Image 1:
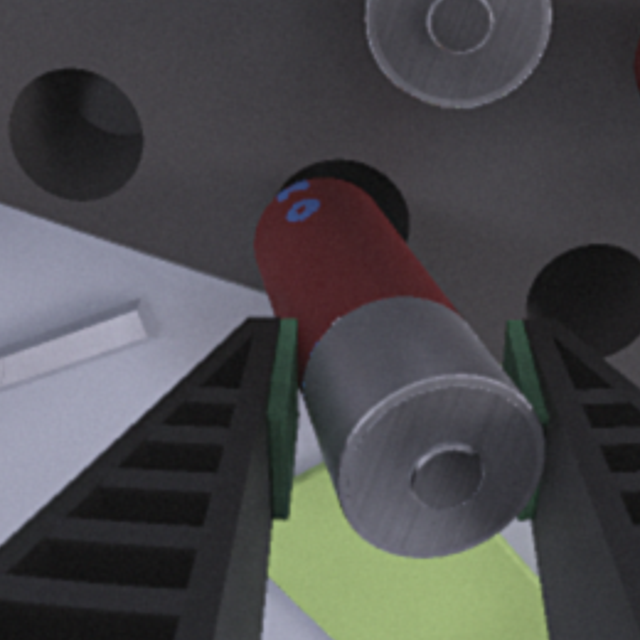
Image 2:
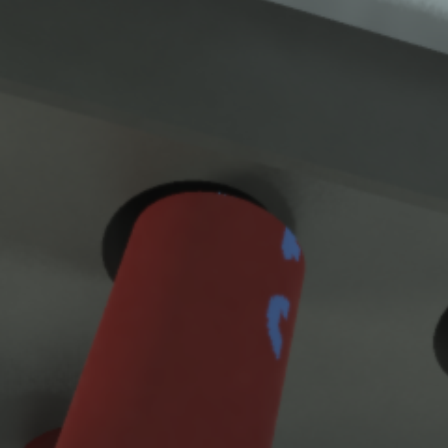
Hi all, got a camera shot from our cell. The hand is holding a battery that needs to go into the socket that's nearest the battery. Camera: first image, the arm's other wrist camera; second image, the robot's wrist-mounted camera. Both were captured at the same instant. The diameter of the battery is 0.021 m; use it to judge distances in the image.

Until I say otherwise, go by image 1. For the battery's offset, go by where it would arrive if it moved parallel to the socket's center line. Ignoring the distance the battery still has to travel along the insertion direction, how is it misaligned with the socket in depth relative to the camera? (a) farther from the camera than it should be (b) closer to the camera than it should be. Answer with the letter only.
a
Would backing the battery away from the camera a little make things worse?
Yes
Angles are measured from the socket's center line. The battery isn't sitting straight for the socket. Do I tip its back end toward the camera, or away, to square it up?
Away
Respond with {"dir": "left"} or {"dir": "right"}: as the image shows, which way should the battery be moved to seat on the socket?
{"dir": "right"}
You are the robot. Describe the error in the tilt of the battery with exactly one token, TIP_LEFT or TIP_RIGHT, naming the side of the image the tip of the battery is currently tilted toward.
TIP_LEFT
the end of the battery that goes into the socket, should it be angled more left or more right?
right
